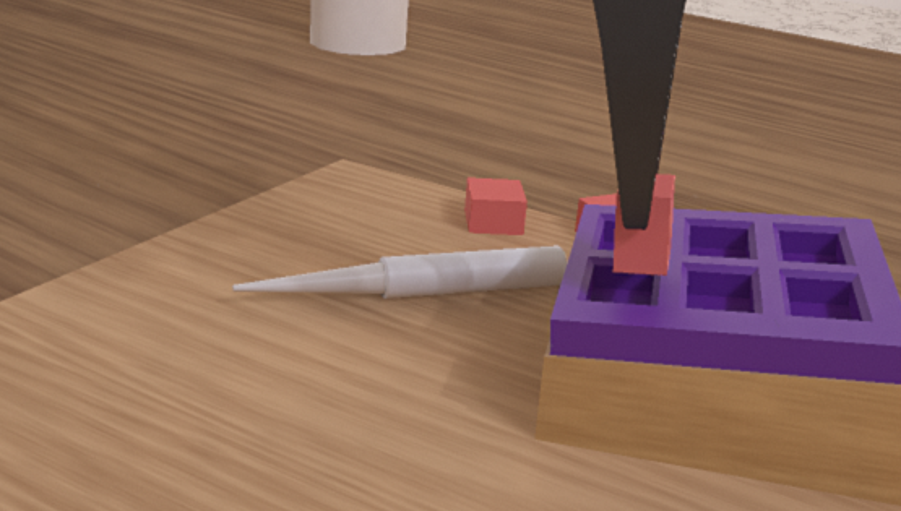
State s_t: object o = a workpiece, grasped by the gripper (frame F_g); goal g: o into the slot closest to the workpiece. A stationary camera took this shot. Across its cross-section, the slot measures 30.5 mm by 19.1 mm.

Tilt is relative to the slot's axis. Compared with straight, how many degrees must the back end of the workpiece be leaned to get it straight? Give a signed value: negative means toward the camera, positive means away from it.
-4°
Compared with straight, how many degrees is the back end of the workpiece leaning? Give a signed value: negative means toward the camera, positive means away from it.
+4°
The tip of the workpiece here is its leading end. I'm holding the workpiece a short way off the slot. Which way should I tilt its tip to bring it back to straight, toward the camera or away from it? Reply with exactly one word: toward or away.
away
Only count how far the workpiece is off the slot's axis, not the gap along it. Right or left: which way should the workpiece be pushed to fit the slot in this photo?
It should be pushed to the left.
